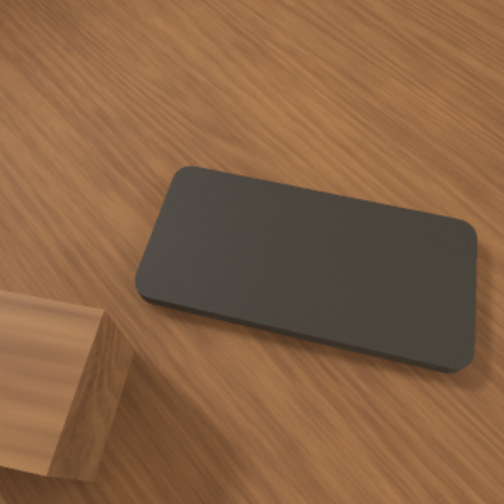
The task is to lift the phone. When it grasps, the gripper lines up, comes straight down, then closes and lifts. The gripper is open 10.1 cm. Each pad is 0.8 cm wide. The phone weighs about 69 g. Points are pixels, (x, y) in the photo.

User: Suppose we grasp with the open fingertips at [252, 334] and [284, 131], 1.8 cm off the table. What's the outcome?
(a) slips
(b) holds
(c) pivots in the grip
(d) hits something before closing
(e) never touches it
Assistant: e
